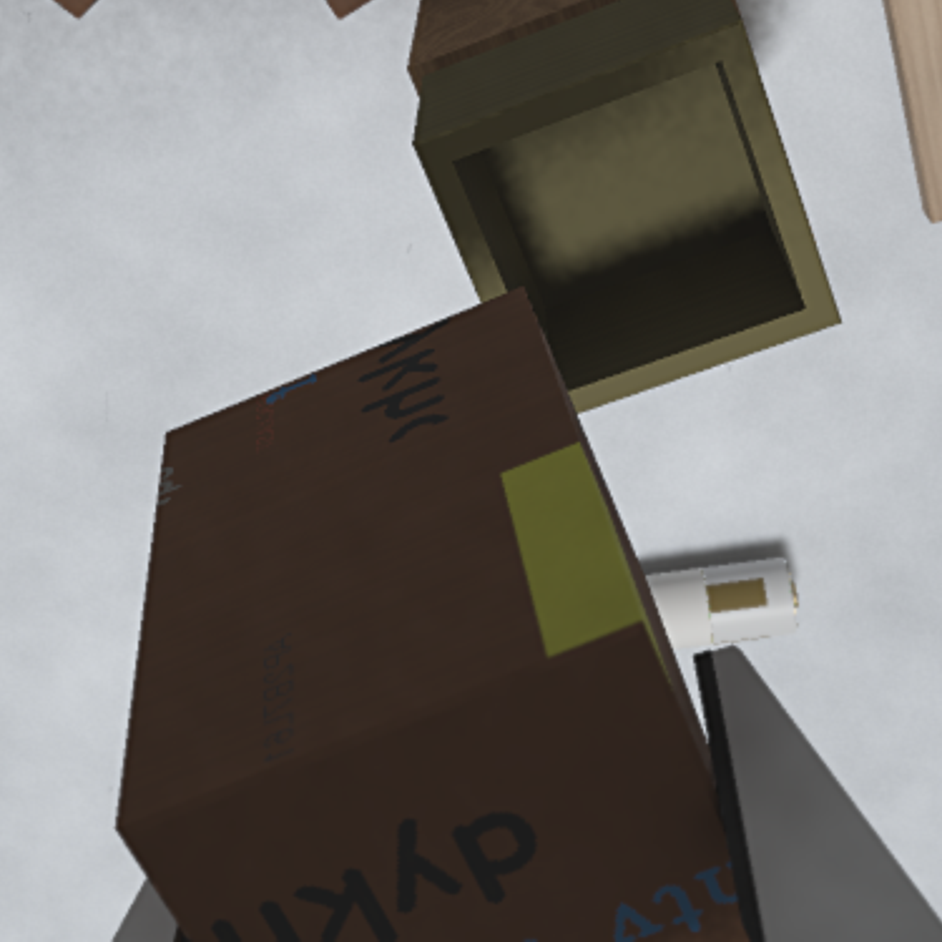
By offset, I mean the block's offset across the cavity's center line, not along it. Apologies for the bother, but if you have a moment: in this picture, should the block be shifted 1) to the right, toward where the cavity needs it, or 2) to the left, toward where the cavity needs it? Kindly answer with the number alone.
1

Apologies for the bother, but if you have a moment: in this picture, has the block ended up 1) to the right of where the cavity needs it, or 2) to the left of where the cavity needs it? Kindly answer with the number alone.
2

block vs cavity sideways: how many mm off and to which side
27.8 mm, left

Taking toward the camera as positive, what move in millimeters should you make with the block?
2.3 mm

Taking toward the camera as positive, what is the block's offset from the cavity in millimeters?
-2.3 mm

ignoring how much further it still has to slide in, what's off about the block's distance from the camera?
it's too far

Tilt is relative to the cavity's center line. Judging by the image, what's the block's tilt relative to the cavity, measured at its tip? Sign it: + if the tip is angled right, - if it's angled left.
-7°
